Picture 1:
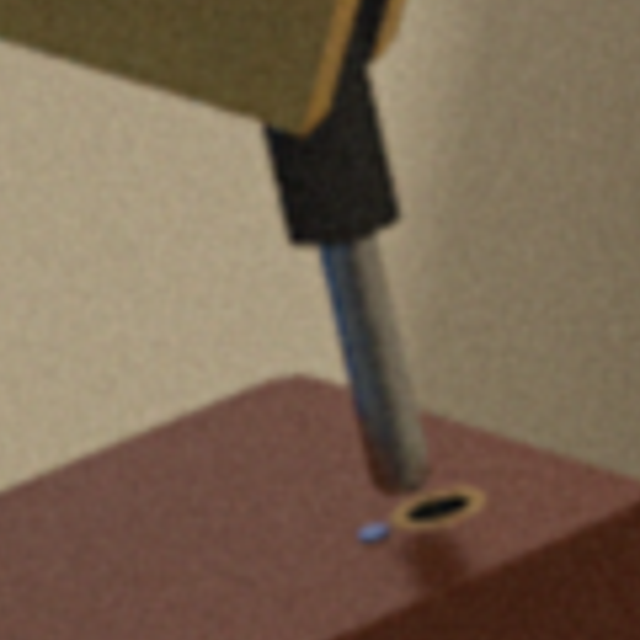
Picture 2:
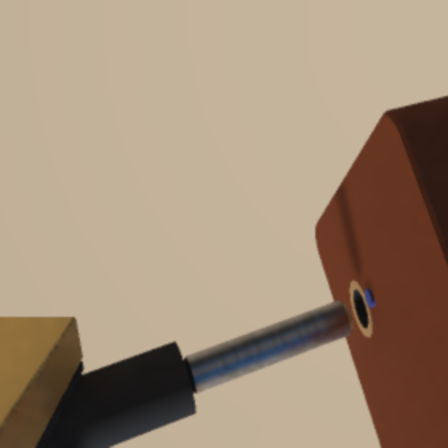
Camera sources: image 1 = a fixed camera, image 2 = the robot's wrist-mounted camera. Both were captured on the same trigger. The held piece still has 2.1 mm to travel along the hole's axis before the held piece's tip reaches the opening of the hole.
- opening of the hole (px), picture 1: (438,508)
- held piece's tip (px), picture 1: (403,488)
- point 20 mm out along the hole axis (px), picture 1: (369,226)
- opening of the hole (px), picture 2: (361,308)
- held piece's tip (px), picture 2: (348,315)
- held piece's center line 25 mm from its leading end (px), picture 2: (115,403)
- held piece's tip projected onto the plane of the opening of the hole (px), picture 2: (366,310)
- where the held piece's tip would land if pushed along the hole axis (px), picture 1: (410,517)

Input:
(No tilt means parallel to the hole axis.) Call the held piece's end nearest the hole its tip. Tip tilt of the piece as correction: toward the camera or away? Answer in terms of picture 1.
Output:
As correction, the tip should be tilted 3° away from the camera.

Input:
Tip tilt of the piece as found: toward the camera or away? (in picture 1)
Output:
As found, the tip is tilted 3° toward the camera.

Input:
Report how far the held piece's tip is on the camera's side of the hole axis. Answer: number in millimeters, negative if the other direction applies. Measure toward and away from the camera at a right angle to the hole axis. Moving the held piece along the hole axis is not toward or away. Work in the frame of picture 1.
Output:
0.3

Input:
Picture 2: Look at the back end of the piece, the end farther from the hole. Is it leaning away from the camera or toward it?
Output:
Away

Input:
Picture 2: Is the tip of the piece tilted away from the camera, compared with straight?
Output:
No
